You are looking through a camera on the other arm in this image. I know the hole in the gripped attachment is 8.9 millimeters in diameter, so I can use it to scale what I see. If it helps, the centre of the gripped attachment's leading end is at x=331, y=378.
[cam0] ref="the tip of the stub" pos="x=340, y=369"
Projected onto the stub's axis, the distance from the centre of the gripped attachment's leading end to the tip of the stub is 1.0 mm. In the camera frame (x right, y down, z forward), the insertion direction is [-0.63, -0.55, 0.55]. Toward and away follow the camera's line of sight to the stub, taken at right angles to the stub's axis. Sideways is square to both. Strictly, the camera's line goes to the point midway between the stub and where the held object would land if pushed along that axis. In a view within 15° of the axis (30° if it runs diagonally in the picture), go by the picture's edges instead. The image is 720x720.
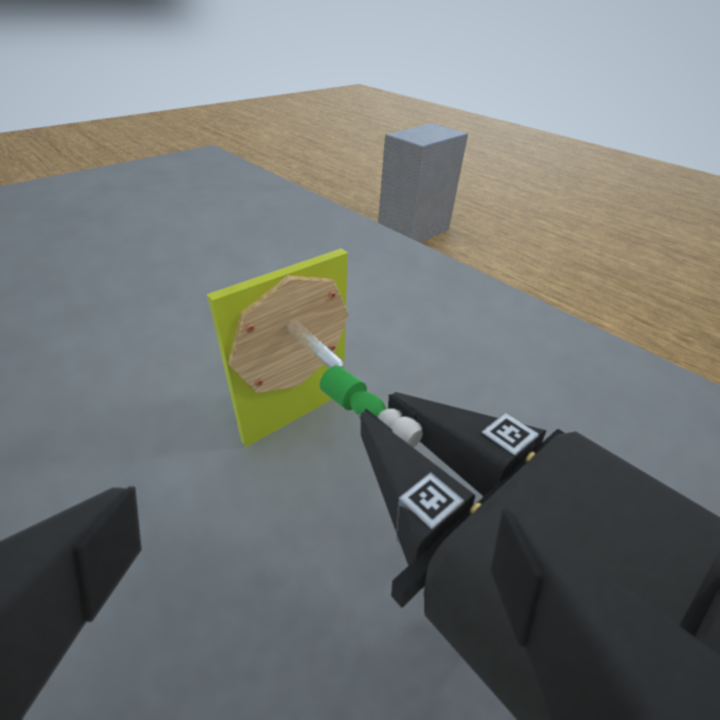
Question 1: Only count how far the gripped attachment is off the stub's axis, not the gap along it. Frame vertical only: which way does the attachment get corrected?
Toward the top

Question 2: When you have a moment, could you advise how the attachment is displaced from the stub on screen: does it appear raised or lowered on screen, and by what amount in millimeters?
Lowered, 7.0 mm

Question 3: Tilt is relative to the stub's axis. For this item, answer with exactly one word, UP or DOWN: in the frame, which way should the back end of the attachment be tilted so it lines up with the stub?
DOWN

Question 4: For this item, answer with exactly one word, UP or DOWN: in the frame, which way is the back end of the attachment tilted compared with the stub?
UP

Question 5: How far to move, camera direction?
1.5 mm away from the camera.

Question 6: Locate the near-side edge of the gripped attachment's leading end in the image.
x=324, y=372

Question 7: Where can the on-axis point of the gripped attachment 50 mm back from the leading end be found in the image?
x=399, y=428

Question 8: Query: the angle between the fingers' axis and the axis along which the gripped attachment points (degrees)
3°

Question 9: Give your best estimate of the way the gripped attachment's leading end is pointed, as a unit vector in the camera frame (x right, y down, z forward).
[-0.68, -0.45, 0.58]

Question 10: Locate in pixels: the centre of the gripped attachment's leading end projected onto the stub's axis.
x=341, y=370

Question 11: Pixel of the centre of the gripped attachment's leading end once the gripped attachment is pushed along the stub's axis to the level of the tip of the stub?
x=330, y=377
